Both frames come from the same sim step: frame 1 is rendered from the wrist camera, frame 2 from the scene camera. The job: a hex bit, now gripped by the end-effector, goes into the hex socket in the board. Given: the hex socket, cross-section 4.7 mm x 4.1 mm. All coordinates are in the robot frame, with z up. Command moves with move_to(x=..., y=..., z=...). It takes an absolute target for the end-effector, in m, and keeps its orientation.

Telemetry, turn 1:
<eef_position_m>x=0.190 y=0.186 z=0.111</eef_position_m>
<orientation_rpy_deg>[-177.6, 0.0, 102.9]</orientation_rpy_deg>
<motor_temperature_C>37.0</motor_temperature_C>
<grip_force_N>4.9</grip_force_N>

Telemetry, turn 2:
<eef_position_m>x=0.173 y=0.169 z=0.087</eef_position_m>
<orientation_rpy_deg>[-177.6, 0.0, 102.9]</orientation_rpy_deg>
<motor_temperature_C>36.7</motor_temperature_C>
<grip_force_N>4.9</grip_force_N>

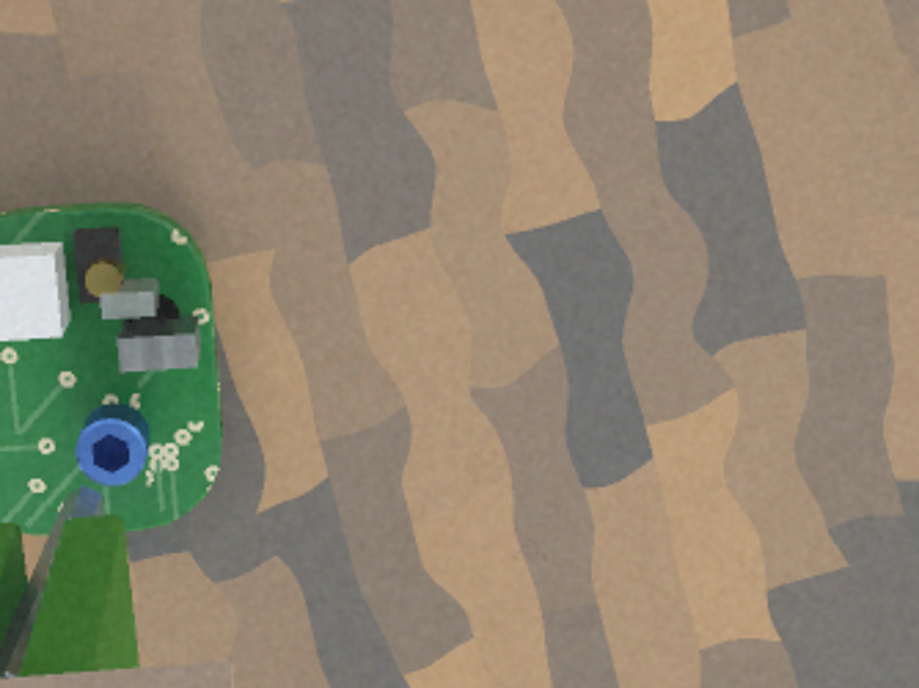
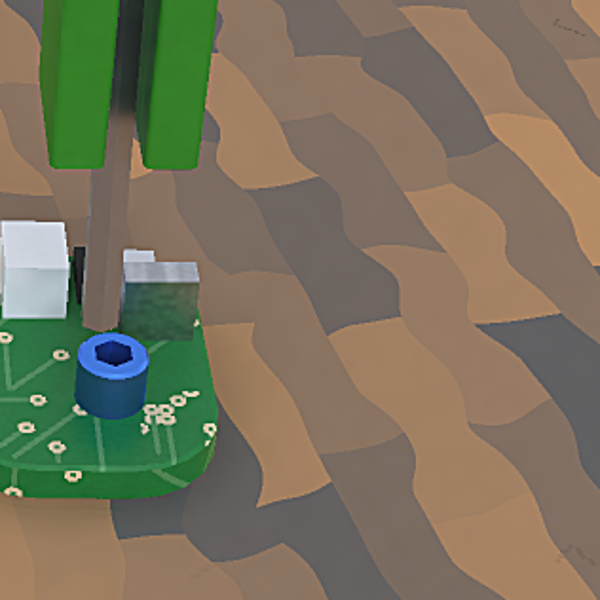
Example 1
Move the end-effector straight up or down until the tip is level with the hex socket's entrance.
move_to(x=0.173, y=0.169, z=0.080)
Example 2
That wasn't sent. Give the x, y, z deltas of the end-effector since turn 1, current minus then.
x=-0.017 y=-0.017 z=-0.024
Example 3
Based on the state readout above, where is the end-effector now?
x=0.173 y=0.169 z=0.087
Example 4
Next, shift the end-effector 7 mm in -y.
move_to(x=0.173, y=0.162, z=0.087)
